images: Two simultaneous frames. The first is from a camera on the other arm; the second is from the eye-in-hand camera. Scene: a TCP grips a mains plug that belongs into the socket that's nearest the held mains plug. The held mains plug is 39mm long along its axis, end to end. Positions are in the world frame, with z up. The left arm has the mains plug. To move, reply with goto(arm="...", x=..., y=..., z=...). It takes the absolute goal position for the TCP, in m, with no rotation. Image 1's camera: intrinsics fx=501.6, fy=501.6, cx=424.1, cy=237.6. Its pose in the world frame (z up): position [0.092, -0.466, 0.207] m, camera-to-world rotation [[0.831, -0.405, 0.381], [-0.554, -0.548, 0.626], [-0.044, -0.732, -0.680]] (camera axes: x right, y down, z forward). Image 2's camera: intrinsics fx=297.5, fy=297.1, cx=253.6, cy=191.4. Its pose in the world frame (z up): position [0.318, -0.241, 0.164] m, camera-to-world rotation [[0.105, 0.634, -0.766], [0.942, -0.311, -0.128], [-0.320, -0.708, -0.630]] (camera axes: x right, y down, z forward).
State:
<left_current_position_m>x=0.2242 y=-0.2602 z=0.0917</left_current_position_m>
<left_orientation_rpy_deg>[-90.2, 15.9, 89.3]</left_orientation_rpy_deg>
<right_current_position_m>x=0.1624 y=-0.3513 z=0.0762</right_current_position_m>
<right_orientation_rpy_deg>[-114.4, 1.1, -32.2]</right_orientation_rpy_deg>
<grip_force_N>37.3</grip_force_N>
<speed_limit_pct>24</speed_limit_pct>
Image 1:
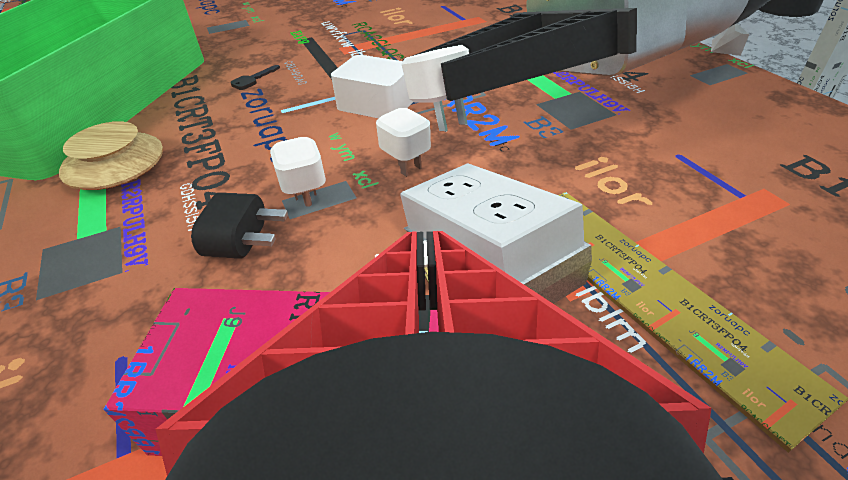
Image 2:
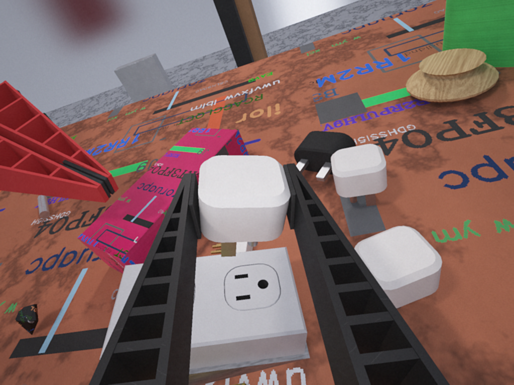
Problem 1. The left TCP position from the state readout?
x=0.2242 y=-0.2602 z=0.0917
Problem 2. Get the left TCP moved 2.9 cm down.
goto(arm="left", x=0.2242, y=-0.2602, z=0.0627)
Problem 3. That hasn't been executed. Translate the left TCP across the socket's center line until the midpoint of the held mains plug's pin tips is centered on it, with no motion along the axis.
goto(arm="left", x=0.2230, y=-0.2566, z=0.0907)
